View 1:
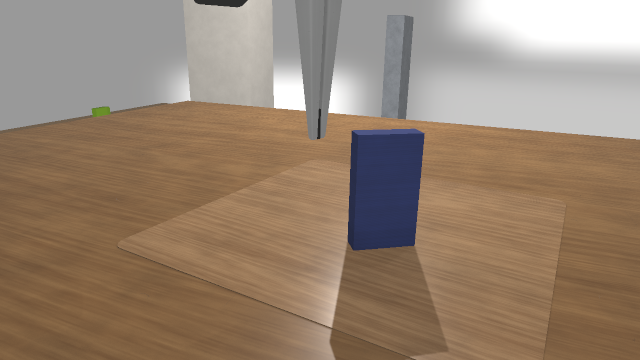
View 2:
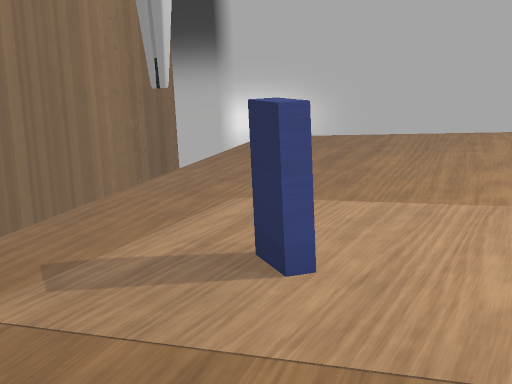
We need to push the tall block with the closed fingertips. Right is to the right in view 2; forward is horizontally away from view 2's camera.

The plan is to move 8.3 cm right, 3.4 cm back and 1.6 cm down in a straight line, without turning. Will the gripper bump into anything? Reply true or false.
true
